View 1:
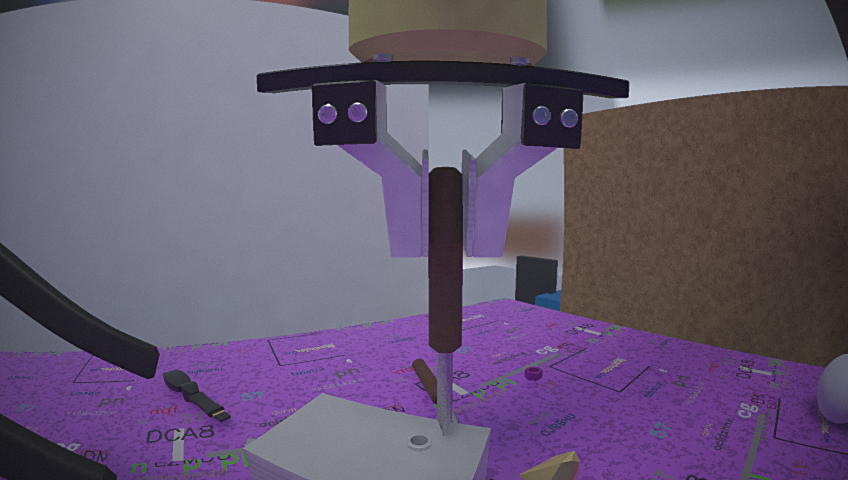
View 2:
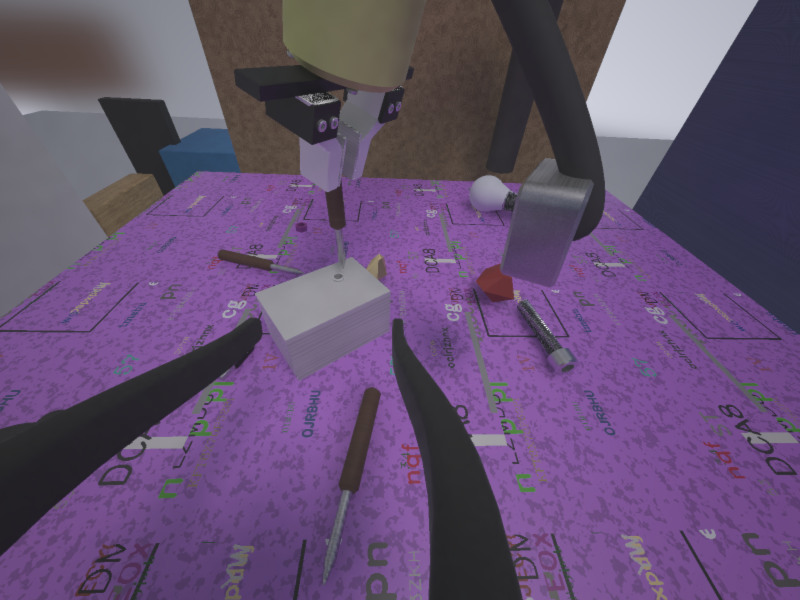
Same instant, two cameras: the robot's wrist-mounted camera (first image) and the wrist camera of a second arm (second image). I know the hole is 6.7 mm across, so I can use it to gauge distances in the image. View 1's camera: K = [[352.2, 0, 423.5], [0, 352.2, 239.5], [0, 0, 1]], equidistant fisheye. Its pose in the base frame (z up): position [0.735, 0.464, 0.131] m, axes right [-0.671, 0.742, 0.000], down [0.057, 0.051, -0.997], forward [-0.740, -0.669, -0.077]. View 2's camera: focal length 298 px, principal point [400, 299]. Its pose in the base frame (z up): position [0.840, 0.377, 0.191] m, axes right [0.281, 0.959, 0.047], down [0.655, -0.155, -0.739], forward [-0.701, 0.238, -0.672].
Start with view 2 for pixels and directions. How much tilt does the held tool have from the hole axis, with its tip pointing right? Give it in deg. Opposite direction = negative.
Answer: 1
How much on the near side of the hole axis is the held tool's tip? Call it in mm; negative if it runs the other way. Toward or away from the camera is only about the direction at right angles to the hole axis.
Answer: -9
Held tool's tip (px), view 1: [444, 435]
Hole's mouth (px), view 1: [419, 440]
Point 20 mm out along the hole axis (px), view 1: [418, 396]
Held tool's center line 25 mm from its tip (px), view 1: [444, 379]
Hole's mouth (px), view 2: [338, 276]
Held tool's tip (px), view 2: [343, 268]
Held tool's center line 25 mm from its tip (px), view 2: [339, 241]
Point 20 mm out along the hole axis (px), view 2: [335, 254]
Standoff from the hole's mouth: 0 mm
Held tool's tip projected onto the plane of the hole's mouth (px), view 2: [343, 269]
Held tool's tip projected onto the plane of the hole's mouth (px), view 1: [444, 435]
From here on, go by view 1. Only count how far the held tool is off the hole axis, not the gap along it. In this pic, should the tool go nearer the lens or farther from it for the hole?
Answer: Nearer
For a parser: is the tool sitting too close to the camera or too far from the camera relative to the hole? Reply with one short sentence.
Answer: It is too far from the camera.
